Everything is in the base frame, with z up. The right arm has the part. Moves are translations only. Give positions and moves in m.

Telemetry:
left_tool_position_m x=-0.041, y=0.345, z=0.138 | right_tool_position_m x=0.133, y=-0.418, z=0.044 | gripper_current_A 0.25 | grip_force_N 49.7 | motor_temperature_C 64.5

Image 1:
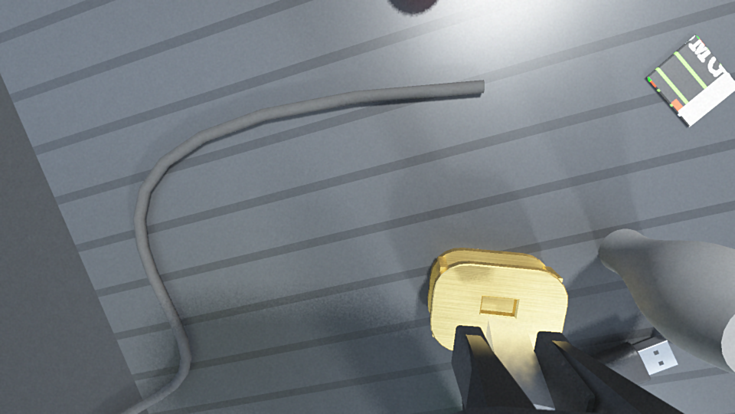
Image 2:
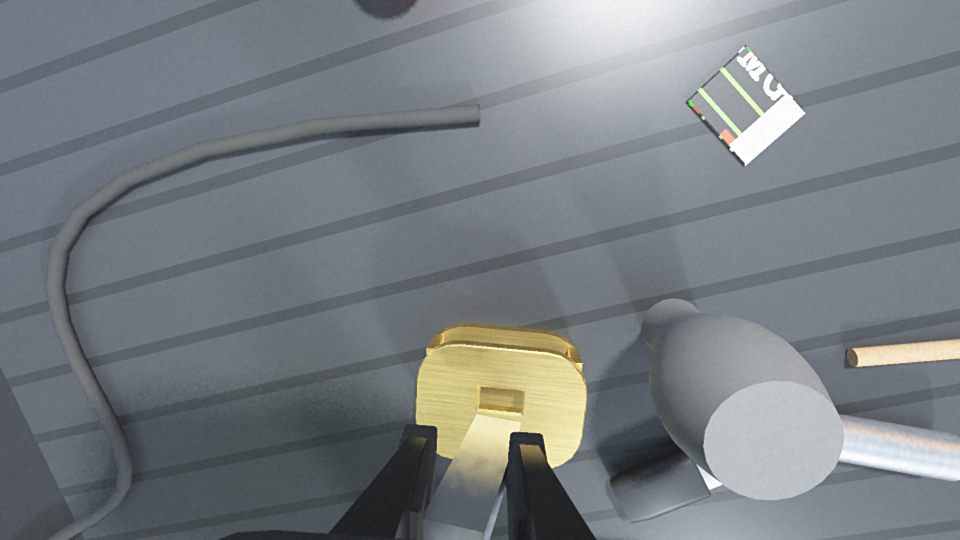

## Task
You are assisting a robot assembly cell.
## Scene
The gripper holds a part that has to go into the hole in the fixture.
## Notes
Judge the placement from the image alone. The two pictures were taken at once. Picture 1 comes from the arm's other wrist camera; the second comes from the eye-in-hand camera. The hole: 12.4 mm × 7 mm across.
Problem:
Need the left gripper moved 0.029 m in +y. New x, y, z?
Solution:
x=-0.041, y=0.374, z=0.138
